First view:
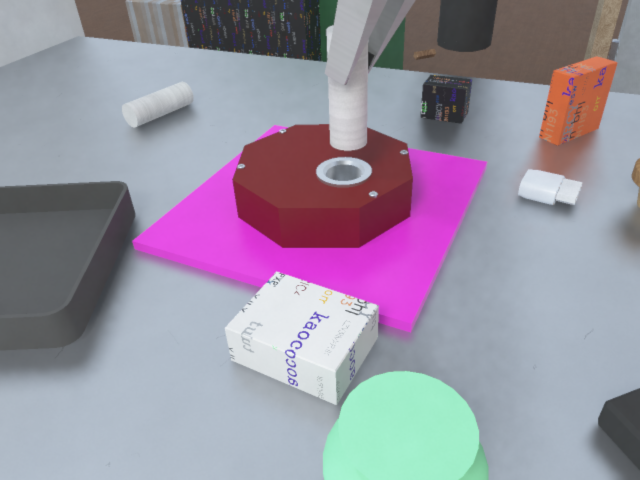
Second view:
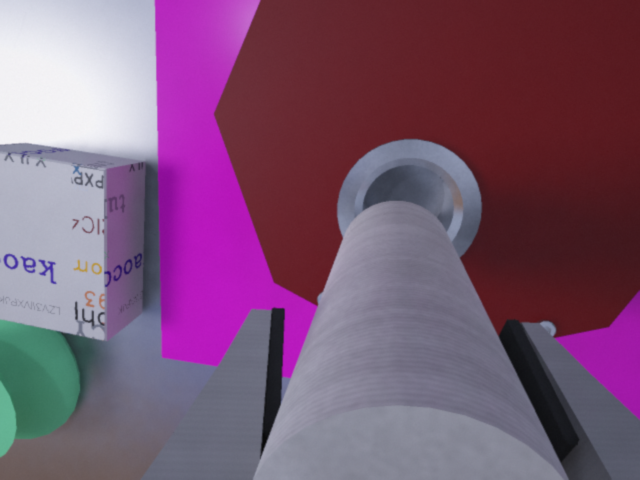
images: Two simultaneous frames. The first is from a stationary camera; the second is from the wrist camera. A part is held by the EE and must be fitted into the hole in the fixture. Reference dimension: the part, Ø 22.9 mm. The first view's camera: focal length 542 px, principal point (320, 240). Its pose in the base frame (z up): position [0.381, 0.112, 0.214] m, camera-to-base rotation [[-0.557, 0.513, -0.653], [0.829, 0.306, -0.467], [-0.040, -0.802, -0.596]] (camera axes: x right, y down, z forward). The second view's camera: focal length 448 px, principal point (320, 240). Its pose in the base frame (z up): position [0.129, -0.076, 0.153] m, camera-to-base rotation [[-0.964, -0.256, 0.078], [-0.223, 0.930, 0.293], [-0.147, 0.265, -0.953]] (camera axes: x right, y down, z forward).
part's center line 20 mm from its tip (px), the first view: (348, 111)
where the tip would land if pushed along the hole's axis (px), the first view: (348, 173)
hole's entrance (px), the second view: (407, 211)
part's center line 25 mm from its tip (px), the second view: (397, 301)
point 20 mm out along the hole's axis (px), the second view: (411, 231)
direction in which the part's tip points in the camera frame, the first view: [0.04, 0.80, 0.60]
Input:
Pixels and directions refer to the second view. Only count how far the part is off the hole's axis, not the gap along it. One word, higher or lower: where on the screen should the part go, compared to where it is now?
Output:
higher
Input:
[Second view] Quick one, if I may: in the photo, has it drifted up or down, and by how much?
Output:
Down, 4.5 mm
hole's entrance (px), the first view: (343, 170)
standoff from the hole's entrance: 0.0226 m
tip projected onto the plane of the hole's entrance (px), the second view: (394, 228)
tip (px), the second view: (395, 254)
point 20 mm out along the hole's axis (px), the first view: (343, 142)
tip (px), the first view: (348, 141)
